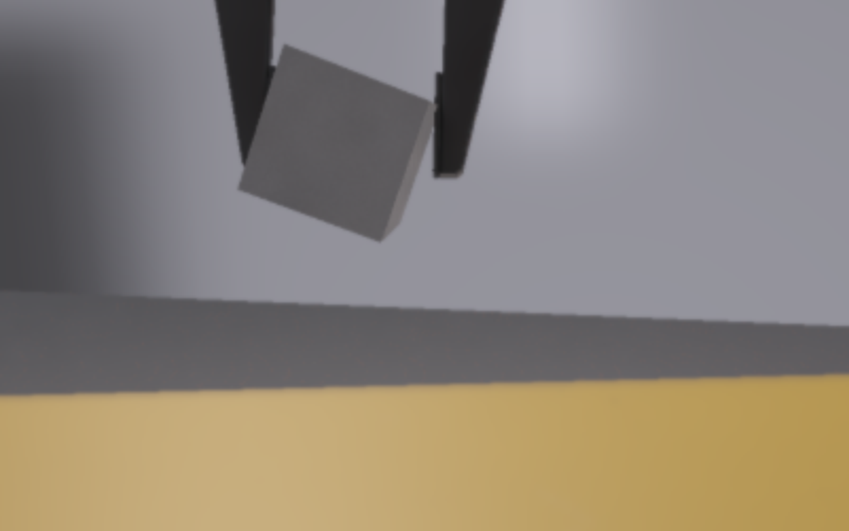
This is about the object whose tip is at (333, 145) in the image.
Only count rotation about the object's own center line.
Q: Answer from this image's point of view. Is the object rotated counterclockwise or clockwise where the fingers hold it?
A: Clockwise
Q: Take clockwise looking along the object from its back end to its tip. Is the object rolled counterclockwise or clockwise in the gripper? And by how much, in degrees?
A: 19 degrees counterclockwise
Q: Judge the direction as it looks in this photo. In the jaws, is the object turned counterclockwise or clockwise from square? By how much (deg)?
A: 19 degrees clockwise
